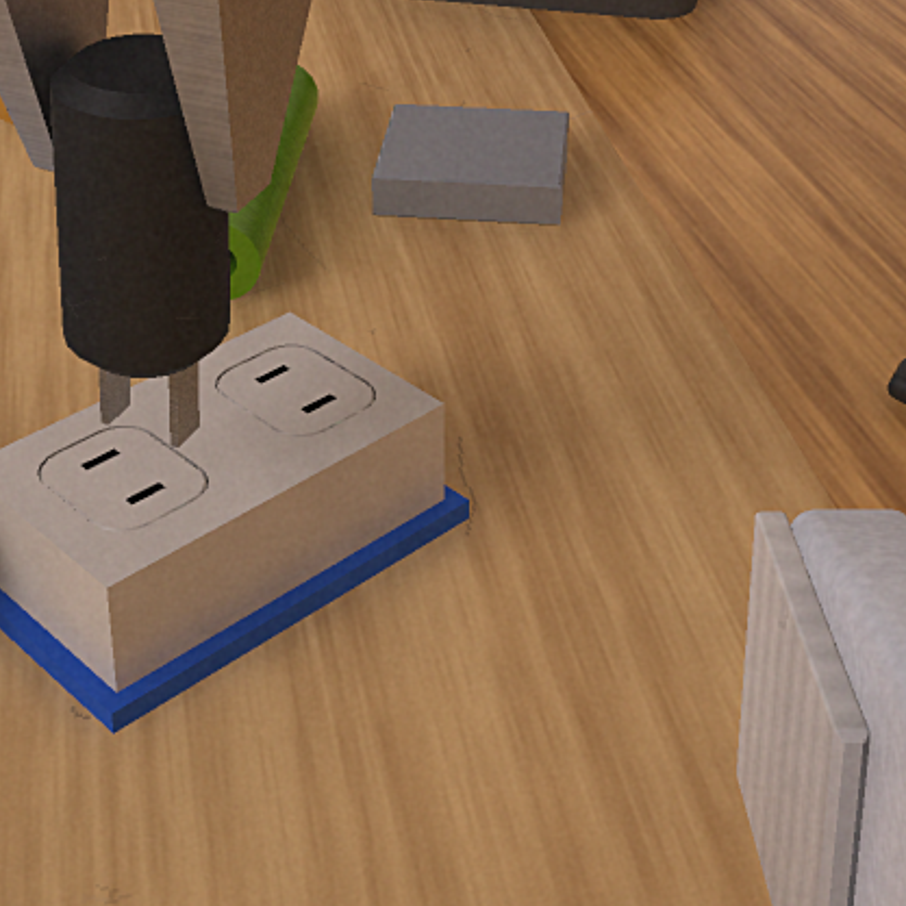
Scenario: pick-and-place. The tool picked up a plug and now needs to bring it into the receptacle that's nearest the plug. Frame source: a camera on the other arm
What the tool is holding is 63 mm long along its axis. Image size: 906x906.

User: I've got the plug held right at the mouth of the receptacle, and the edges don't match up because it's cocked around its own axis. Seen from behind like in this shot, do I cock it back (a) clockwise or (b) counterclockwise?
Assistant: a
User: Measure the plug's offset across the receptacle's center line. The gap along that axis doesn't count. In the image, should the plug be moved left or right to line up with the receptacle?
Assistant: Left
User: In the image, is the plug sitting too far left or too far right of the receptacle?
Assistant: Right
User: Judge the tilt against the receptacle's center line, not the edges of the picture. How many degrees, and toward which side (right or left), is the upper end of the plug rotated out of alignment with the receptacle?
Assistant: 2.2° to the right
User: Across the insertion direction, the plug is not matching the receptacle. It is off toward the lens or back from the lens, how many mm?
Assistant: Toward the lens, 8.5 mm.
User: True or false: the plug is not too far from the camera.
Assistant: True
